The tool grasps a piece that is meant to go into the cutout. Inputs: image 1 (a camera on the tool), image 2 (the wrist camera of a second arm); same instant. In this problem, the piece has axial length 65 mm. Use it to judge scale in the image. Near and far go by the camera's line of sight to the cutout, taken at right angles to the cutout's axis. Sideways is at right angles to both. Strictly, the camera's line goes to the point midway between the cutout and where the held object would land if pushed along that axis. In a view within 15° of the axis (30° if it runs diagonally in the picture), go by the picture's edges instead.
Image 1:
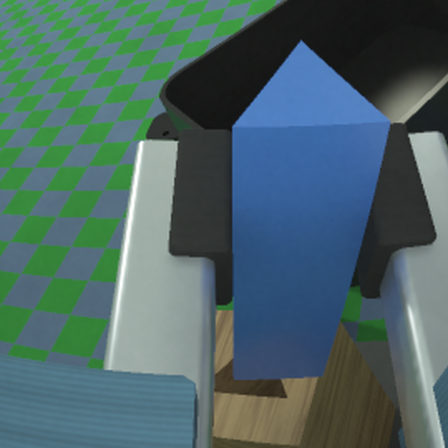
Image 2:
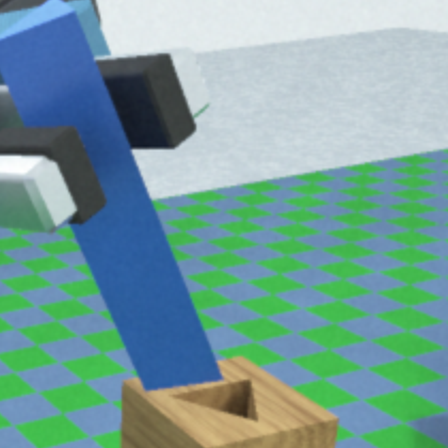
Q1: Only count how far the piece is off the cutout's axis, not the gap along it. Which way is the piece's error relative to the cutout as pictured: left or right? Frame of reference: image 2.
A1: Left

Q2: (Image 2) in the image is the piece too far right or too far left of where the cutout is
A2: too far left

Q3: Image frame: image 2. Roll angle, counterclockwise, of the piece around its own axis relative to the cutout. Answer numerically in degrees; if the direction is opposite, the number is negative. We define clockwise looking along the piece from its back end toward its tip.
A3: 16

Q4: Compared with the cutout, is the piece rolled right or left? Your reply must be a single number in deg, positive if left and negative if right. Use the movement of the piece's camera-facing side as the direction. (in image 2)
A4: -16

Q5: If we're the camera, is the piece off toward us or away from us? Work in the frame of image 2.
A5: toward us

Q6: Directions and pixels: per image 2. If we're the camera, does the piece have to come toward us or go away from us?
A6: away from us

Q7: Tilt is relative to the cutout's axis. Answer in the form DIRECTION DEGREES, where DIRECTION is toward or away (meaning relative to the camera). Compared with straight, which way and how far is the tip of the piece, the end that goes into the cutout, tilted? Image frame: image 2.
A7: away 11

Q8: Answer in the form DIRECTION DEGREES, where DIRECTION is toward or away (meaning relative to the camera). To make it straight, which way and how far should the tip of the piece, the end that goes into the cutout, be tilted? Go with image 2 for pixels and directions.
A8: toward 11

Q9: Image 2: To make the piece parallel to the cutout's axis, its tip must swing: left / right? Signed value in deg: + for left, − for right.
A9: 21

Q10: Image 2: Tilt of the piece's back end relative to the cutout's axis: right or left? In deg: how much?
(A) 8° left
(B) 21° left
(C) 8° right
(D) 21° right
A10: B
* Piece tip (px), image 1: (277, 358)
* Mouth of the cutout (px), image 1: (249, 372)
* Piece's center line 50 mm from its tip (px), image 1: (298, 188)
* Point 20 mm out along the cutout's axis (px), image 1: (201, 317)
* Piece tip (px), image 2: (188, 371)
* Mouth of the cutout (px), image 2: (225, 398)
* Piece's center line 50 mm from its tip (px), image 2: (77, 108)
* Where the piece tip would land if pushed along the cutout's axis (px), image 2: (186, 406)
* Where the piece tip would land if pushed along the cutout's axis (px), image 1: (290, 374)
